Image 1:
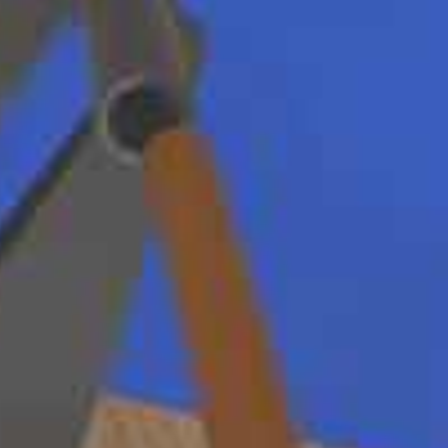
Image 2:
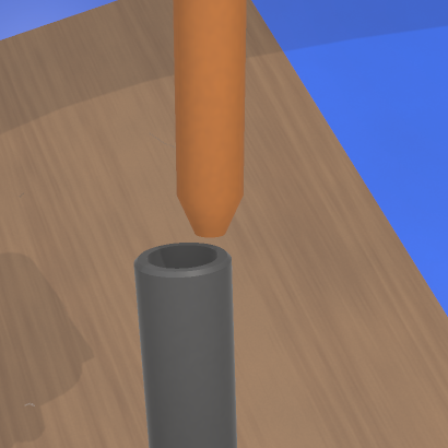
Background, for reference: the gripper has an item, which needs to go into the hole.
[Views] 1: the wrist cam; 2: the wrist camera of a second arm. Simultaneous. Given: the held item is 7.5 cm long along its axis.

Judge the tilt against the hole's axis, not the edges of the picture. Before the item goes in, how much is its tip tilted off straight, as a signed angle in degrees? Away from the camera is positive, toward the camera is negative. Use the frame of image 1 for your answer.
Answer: -2°

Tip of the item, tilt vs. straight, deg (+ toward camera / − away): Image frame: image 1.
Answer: 2°

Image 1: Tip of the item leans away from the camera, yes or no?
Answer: No

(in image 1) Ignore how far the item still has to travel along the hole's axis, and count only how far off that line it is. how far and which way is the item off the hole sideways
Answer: 2.0 mm right

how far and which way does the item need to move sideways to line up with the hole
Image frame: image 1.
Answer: 2.0 mm left

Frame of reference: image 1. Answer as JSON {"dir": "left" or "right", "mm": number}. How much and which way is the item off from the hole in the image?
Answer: {"dir": "right", "mm": 2.0}

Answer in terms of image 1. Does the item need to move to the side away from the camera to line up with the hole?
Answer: No
